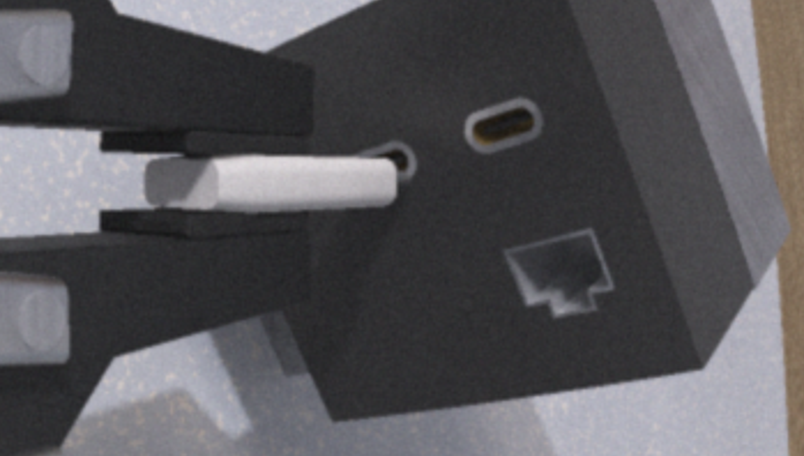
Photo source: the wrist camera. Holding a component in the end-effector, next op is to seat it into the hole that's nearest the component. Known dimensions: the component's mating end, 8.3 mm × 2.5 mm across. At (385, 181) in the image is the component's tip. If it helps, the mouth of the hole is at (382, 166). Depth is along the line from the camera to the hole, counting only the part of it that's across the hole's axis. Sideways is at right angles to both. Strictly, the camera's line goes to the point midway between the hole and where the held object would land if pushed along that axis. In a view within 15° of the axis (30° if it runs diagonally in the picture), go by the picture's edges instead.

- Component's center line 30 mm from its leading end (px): (238, 182)
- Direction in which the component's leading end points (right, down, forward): [0.41, 0.01, 0.91]

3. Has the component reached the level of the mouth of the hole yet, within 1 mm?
Yes
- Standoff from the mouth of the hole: 0.6 mm
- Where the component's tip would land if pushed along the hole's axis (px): (387, 179)
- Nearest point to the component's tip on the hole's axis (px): (379, 167)

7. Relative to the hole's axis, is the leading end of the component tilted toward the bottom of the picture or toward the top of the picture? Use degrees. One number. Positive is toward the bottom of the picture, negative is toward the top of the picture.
+14.1

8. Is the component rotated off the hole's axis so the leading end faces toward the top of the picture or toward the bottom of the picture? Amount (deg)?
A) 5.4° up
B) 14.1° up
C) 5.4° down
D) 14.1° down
D

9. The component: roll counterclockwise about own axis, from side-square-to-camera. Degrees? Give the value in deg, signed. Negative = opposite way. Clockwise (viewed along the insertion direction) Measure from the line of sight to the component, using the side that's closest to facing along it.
-2.0

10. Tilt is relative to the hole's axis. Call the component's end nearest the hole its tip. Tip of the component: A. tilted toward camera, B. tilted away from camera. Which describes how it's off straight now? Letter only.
B

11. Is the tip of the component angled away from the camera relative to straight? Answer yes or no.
yes

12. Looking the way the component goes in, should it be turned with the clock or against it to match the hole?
Against it
